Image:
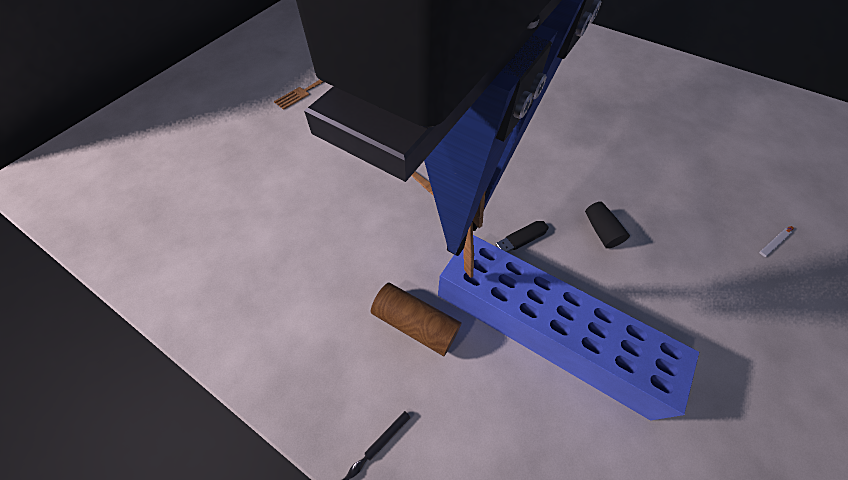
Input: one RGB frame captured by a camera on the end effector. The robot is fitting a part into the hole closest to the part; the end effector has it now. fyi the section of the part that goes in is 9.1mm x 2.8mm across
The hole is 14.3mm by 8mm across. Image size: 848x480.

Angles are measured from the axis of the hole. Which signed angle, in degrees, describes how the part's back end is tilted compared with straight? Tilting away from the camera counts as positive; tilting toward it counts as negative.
-10.9°
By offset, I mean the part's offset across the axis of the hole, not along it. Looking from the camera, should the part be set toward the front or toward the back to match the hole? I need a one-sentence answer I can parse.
It should be set toward the back.
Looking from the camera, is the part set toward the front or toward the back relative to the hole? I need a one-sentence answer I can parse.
It is set toward the front.
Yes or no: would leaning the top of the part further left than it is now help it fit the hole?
no
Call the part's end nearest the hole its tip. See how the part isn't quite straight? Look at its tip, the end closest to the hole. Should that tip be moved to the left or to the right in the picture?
Left
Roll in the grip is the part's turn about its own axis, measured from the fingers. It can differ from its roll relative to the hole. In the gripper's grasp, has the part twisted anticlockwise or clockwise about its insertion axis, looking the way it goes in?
Clockwise
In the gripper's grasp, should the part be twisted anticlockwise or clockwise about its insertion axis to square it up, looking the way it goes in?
Anticlockwise
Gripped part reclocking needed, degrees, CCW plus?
+24.2°
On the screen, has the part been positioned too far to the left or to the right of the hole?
It has been positioned too far to the left.
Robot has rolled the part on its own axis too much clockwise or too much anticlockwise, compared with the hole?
clockwise
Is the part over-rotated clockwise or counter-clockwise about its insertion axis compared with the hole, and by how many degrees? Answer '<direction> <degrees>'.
clockwise 24.1
